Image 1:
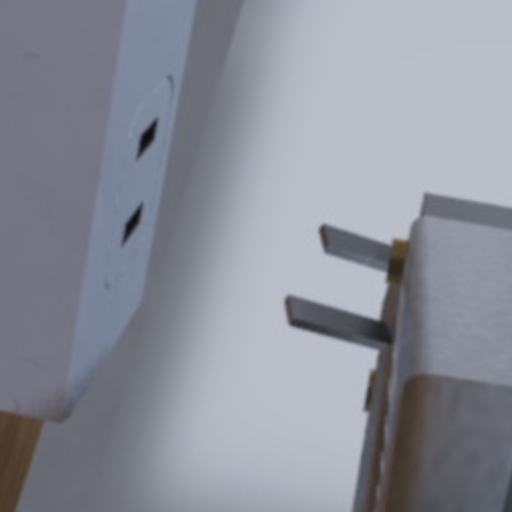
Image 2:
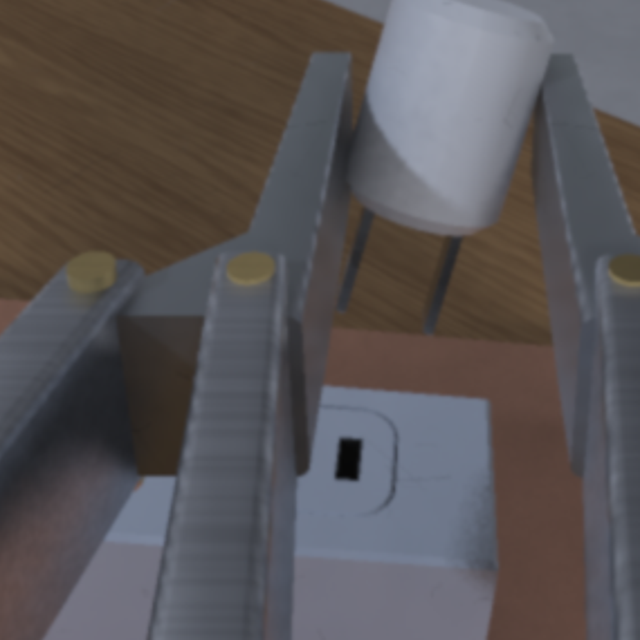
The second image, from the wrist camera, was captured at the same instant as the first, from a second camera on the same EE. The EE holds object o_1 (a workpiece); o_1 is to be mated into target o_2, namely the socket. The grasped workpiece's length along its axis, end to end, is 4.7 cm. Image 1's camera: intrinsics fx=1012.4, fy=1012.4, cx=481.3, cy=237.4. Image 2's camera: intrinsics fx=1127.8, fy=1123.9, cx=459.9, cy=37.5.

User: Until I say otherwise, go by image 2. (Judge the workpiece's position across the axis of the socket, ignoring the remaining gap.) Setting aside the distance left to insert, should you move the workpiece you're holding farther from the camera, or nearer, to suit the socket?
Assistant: Nearer

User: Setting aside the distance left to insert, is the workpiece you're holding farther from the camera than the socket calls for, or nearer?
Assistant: Farther

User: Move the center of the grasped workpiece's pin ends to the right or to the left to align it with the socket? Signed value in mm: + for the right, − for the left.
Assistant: -9.3

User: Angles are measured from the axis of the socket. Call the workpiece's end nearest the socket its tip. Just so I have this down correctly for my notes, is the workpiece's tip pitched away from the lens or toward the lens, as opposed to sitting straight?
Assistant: Toward

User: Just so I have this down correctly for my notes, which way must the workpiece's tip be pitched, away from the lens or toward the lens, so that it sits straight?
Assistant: Away

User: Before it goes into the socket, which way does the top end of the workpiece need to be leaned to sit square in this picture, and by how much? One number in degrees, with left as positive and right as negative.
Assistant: 11°
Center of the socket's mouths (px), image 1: [140, 181]
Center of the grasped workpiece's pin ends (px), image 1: [304, 273]
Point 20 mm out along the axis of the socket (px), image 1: [287, 220]
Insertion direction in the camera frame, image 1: [-0.96, -0.26, -0.13]
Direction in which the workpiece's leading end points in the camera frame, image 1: [-0.85, -0.29, -0.43]
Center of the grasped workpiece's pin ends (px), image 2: [383, 315]
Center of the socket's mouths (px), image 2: [306, 455]
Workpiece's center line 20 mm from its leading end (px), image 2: [423, 184]
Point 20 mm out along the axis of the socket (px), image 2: [314, 347]
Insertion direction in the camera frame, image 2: [-0.12, 0.91, 0.40]
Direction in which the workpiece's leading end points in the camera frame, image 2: [-0.28, 0.95, 0.13]
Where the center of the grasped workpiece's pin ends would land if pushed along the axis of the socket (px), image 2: [369, 442]
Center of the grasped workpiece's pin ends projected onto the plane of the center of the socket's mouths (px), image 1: [137, 231]

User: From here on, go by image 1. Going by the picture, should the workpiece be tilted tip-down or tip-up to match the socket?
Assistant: tip-down

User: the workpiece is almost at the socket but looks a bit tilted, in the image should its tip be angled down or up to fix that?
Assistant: its tip should be angled down.

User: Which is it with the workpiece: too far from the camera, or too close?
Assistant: Too far from the camera, 7.3 mm.

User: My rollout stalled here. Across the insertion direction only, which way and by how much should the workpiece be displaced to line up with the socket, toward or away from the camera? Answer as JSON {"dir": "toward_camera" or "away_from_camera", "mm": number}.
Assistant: {"dir": "toward_camera", "mm": 7.3}
